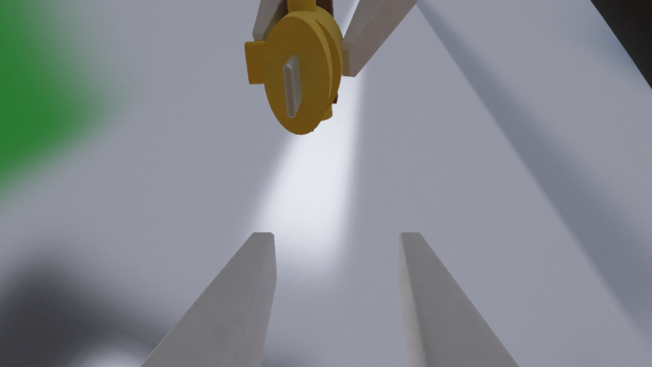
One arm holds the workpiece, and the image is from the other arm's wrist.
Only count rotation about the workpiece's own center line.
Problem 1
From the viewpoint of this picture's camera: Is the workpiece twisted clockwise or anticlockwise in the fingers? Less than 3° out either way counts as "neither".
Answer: anticlockwise
